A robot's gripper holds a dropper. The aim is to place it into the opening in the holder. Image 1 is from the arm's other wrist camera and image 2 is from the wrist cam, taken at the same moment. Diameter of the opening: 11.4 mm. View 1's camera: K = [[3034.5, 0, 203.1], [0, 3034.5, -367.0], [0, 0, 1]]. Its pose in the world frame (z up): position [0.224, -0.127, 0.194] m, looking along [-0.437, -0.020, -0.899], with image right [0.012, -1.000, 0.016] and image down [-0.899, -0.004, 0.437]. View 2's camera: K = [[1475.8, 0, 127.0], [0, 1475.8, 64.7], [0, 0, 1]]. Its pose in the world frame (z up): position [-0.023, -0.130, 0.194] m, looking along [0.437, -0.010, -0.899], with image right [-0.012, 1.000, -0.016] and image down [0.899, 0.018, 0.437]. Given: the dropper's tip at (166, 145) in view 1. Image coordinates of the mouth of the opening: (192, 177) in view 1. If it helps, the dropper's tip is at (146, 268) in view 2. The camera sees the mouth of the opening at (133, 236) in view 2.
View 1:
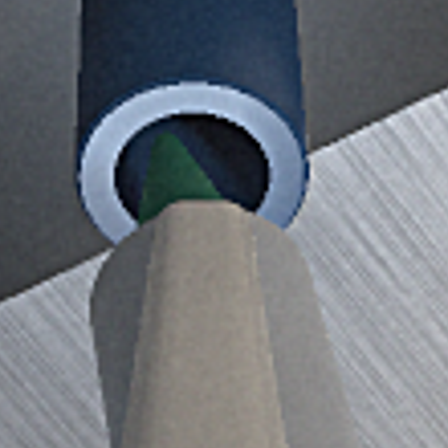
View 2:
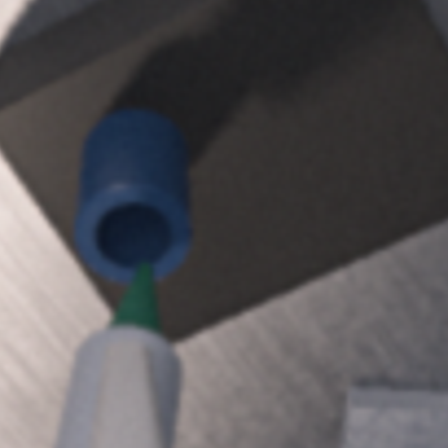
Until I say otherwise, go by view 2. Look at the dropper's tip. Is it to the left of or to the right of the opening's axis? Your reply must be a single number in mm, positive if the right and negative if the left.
+1.9
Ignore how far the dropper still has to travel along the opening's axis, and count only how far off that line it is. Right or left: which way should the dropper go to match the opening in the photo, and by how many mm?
Left, 1.9 mm
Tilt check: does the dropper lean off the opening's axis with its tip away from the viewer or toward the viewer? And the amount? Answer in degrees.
toward, 5.9°
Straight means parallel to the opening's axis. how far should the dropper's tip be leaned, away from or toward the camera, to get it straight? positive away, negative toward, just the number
+5.9°
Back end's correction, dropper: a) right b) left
a
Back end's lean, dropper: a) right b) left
b
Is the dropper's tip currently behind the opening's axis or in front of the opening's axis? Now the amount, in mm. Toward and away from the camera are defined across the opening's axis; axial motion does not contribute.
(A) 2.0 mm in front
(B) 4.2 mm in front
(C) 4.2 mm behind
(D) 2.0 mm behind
C
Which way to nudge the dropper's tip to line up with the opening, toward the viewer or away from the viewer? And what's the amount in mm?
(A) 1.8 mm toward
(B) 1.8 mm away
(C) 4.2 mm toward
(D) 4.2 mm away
C
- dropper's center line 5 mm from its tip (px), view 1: (174, 180)
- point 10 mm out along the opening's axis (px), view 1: (194, 263)
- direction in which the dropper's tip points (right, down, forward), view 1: [-0.12, -0.34, 0.93]
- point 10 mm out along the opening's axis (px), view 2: (132, 275)
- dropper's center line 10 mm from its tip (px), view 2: (137, 314)
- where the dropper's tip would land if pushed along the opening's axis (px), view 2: (146, 261)
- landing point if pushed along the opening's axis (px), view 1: (165, 128)
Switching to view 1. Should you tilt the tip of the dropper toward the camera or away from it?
toward
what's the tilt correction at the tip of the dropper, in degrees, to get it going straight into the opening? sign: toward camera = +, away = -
+5.8°
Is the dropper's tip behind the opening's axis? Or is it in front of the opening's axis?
in front
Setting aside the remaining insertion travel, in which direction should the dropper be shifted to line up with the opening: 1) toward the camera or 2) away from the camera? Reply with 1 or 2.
2
